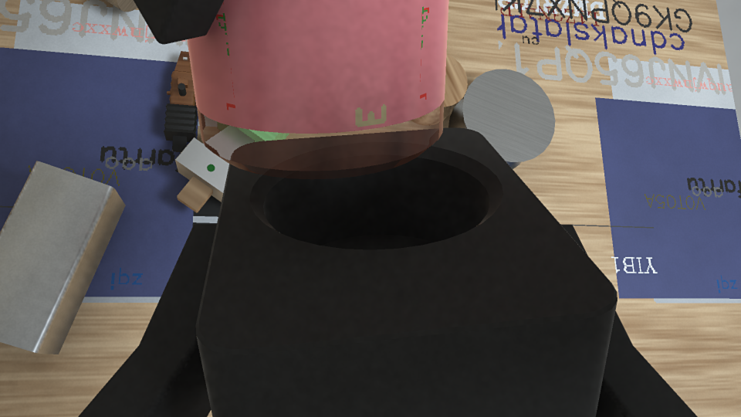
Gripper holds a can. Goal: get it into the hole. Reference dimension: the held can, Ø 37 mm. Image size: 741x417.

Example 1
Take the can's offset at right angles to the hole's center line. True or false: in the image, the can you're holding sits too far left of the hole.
True
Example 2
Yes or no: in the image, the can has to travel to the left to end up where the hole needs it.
No
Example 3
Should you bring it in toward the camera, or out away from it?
Out away from it
